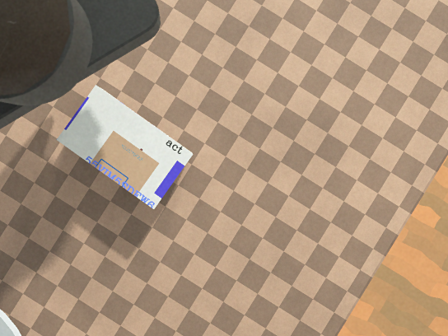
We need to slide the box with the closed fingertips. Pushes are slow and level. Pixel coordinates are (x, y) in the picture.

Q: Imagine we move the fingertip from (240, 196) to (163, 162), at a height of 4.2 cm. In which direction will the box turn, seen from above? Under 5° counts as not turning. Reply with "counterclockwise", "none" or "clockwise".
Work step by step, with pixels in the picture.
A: In the picture, it goes mostly left.
The center of mass is at (127, 146).
The push's line passes through the center of mass.
Pushing left, through the center of mass, slides it with almost no turn.
Answer: none
